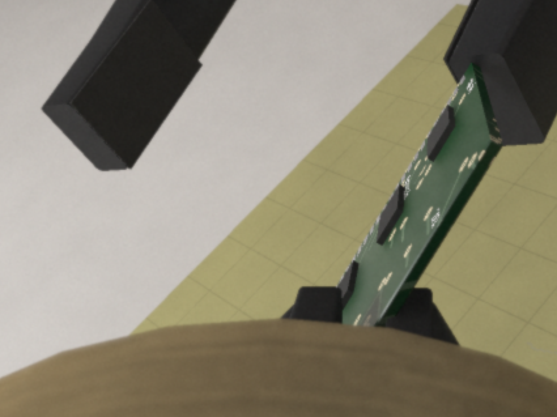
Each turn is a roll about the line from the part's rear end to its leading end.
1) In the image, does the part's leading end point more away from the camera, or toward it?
away
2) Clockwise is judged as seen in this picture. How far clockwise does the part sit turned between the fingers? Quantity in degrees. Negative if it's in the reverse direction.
30
